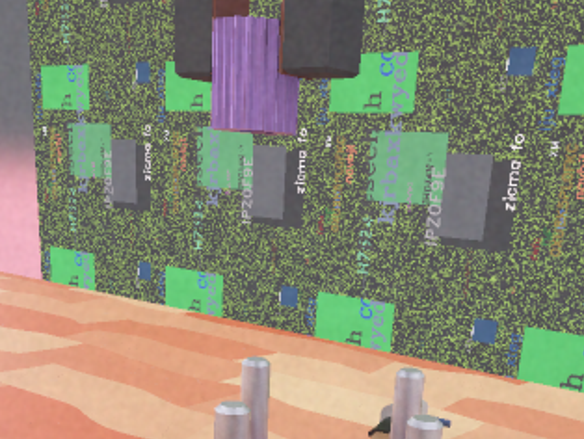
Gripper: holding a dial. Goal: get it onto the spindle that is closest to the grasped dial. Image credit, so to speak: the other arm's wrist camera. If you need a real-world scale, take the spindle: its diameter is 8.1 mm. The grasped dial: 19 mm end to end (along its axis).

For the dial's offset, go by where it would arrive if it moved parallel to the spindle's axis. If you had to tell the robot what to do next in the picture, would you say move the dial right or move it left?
I'd say move it left.
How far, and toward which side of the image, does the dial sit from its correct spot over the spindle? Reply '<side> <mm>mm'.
right 2.6mm
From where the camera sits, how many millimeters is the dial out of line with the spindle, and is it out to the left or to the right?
2.6 mm, to the right
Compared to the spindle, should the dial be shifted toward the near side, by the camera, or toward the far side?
Toward the far side, 2.4 mm.
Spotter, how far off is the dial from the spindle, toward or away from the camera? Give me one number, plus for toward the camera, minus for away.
+2.4 mm
